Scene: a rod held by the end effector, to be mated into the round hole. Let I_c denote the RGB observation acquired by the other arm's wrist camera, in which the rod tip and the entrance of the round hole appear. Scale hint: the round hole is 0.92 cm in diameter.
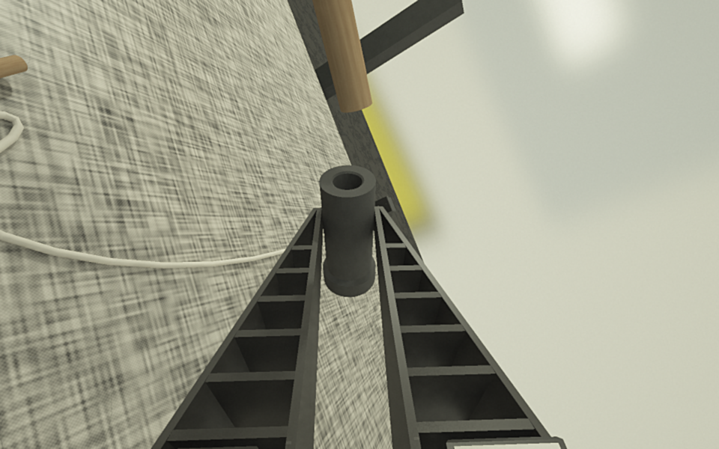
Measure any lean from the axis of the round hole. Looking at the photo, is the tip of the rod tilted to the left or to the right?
To the right.
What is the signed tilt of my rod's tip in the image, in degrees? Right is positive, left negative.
13°
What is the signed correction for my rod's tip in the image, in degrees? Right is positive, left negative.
-13°
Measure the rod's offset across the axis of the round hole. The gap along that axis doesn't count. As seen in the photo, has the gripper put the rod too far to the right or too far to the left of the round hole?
It has put it too far to the right.
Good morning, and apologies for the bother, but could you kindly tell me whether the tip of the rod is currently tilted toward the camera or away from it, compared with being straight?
Toward
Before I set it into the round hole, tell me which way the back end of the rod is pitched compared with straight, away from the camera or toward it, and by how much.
Away from the camera by 9°
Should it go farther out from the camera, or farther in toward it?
Farther in toward the camera, 2.3 mm.
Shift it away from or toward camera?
Toward
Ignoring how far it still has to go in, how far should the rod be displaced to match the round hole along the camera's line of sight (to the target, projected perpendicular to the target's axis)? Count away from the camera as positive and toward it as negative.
-2.3 mm
